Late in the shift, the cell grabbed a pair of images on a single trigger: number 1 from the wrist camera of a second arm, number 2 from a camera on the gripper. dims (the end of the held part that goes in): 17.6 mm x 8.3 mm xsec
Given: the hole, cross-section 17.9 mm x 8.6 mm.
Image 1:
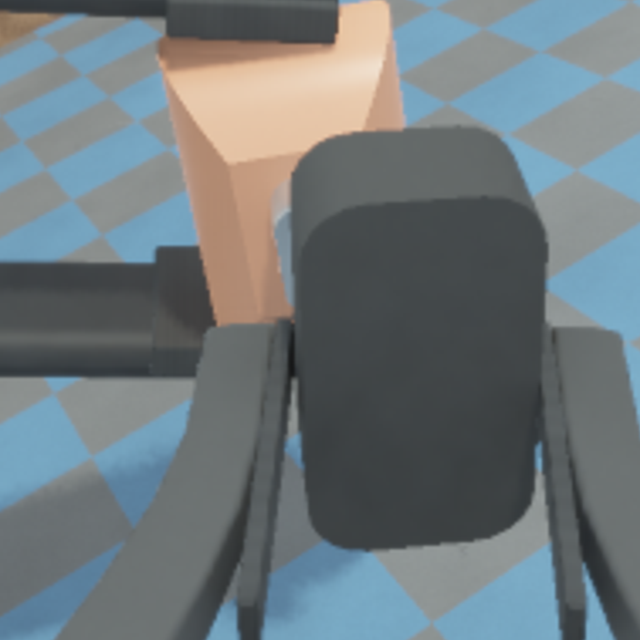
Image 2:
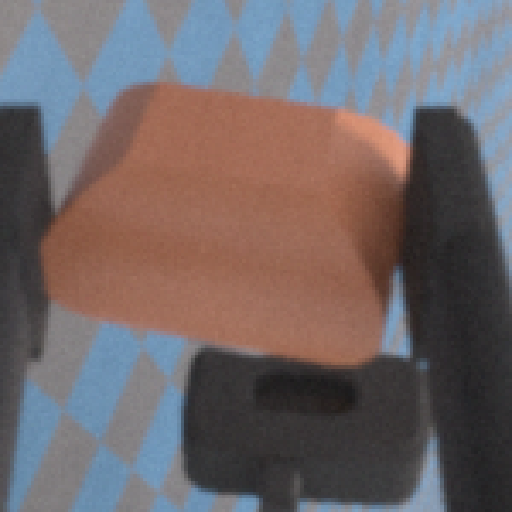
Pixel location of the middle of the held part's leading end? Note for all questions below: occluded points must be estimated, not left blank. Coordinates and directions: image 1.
(311, 262)

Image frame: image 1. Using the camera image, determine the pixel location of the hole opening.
(406, 296)

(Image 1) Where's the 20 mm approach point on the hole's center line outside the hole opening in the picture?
(383, 200)

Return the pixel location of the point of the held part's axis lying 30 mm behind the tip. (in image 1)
(295, 145)

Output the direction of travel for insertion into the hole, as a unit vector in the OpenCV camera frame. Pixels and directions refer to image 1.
[0.13, 0.44, -0.89]

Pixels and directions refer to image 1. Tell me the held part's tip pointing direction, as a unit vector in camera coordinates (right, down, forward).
[0.13, 0.44, -0.89]

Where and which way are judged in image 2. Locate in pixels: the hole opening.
(303, 390)

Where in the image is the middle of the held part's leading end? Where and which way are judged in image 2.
(232, 329)

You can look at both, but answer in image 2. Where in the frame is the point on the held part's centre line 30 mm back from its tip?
(233, 182)

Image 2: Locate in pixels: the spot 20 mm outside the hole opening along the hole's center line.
(310, 314)

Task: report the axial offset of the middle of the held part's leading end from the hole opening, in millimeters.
25 mm

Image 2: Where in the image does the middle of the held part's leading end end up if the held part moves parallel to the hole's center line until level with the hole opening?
(231, 425)

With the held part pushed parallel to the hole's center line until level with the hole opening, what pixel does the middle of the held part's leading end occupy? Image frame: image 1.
(330, 387)

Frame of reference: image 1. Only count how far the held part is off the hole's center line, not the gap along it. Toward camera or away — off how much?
10 mm away from the camera.

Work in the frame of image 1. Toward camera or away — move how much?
10 mm toward the camera.

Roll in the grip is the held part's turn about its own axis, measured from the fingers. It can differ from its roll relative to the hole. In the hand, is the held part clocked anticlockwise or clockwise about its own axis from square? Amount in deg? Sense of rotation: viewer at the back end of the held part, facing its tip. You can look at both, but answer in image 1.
clockwise, 13.1°

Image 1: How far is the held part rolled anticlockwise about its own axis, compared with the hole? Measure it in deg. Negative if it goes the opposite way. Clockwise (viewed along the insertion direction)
-7.0

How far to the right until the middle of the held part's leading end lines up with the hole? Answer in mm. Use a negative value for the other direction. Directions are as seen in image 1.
10

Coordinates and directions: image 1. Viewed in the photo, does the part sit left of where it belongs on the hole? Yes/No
Yes

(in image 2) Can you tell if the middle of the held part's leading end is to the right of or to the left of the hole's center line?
left

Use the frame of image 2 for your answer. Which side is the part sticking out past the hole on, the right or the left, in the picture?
left
